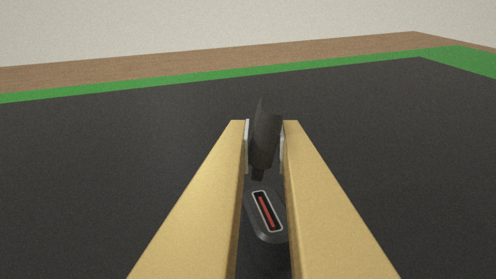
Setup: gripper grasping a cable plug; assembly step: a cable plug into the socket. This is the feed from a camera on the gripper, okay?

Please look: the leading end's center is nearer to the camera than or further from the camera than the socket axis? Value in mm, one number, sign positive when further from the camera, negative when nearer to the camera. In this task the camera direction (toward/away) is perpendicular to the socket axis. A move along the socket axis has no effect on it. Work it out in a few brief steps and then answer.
Leading end at (256, 164), socket at (266, 209)
Gap along the axis ≈ 21.6 mm
Pushed straight in, it lands at (257, 202)
Its miss has a component of 7.3 px further from the camera
Scale that way ≈ 1.37 px/mm
Offset = 7.3 / 1.37 = 5.3 mm
So: 5.3
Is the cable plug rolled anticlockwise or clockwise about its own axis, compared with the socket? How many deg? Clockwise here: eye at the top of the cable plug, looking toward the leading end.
18° clockwise
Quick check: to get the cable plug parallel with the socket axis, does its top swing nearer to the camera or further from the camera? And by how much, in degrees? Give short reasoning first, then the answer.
If it were straight, the cable plug would be seen about 57° from end-on
It's seen about 61° from end-on
Its top leans 61 - 57 = 4° further from the camera, so its leading end points nearer to the camera
So: 4° nearer
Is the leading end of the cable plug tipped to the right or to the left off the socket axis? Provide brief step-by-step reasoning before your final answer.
Leading end at (256, 164)
30 mm back along its center line: (271, 103)
If it were straight, that would be at (256, 103)
The difference has a component of 15.3 px to the right
At about 2.41 px/mm, that's 15.3 / 2.41 = 6.3 mm
Its top leans asin(6.3 / 30) = 12° that way, so its leading end points to the left
So: Left
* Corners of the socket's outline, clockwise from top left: (252, 192), (262, 190), (282, 229), (270, 231)
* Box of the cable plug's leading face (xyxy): [250, 150, 261, 182]
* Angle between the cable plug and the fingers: 93°
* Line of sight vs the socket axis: 49°
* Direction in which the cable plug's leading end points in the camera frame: [-0.20, 0.89, 0.42]
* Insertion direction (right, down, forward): [0.02, 0.88, 0.47]
